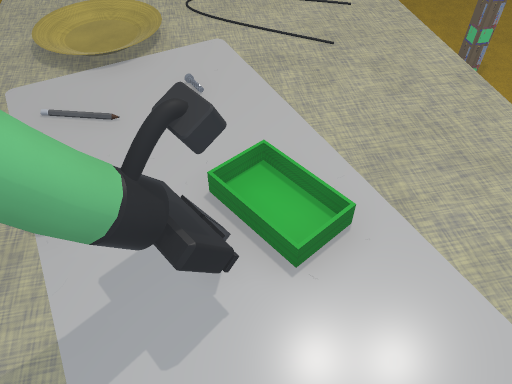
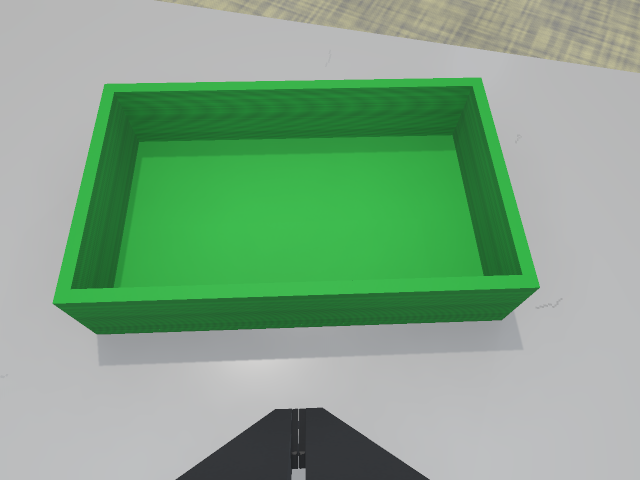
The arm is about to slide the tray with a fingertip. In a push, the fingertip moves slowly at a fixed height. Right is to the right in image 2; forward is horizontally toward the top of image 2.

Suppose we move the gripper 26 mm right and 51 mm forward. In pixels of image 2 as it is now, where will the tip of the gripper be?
[381, 248]

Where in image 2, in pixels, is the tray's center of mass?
[299, 206]

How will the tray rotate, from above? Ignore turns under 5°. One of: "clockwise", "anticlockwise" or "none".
anticlockwise

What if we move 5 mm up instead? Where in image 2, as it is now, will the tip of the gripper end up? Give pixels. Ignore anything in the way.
[298, 413]
